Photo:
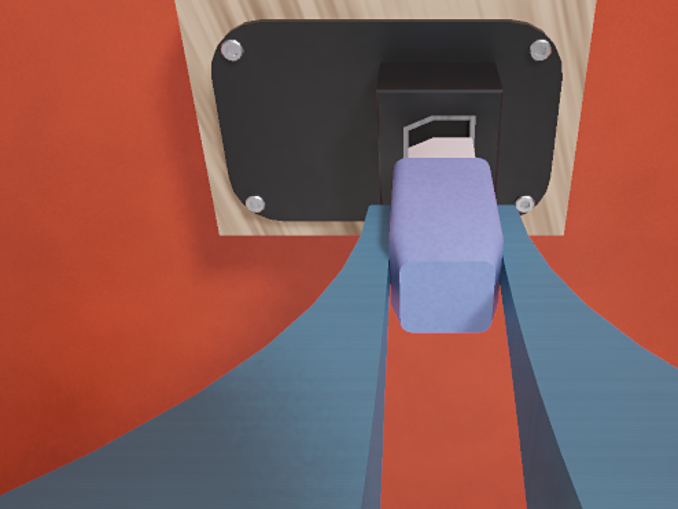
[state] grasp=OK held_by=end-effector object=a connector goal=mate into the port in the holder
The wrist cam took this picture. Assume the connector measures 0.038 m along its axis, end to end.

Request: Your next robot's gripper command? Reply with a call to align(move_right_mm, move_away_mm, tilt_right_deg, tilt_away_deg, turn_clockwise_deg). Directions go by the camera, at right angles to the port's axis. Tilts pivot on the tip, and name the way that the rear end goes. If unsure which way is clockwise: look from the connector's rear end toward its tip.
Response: align(0.0, 0.1, 0, 0, 0)
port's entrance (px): [438, 153]
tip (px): [439, 170]
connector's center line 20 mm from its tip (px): [442, 229]
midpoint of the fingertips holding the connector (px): [442, 213]
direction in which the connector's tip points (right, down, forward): [0.00, -0.54, 0.84]
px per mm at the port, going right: 5.1
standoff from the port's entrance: 7.4 mm
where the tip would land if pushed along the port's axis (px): [438, 153]
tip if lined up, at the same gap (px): [439, 171]
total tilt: 0 deg
